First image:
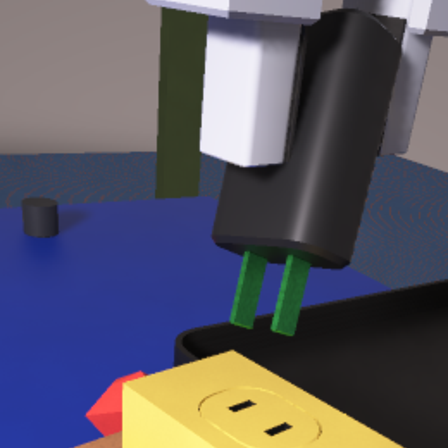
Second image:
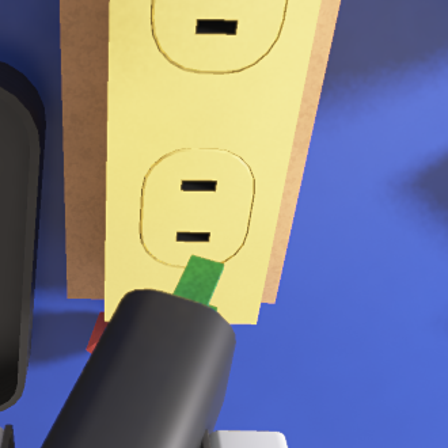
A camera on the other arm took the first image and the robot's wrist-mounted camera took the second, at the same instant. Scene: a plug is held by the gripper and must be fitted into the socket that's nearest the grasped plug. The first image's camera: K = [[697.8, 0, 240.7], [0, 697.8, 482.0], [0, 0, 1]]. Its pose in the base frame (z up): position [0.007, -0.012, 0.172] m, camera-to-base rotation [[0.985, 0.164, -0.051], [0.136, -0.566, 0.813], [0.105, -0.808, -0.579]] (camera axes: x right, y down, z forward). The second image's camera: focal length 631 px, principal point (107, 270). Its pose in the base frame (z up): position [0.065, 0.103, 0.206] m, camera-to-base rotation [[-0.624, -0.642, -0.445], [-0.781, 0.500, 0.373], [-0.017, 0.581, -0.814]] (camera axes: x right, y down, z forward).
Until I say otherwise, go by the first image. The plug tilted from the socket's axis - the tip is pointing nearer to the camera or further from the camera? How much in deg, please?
26 deg nearer
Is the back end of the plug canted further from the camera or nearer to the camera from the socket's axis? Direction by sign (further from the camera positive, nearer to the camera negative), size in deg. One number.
26
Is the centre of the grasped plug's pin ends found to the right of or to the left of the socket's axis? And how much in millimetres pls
2 mm left
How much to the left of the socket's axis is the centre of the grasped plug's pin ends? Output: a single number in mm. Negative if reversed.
2
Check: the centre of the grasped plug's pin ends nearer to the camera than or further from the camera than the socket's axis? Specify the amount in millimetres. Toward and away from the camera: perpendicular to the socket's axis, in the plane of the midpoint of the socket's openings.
2 mm further
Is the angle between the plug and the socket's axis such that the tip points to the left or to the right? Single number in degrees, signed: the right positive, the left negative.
-5
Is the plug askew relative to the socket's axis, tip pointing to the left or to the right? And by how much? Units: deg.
5 deg left
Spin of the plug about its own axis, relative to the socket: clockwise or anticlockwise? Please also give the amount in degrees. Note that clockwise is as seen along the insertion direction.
0 deg
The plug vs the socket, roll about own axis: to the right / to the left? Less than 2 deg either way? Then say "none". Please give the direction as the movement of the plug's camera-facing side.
none
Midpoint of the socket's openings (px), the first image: (259, 417)
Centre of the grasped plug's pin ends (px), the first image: (260, 329)
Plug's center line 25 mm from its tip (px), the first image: (287, 215)
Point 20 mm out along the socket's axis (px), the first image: (270, 339)
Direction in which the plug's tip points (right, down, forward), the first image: [-0.22, 0.96, 0.16]
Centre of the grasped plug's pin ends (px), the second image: (205, 282)
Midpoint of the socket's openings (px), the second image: (195, 212)
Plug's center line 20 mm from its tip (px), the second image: (169, 365)
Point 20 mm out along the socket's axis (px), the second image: (206, 265)
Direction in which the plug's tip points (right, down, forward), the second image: [0.40, -0.69, 0.59]
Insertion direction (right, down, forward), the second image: [0.02, -0.58, 0.81]
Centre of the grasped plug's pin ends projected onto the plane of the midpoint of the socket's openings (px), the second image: (194, 224)
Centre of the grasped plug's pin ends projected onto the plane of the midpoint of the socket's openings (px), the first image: (250, 411)
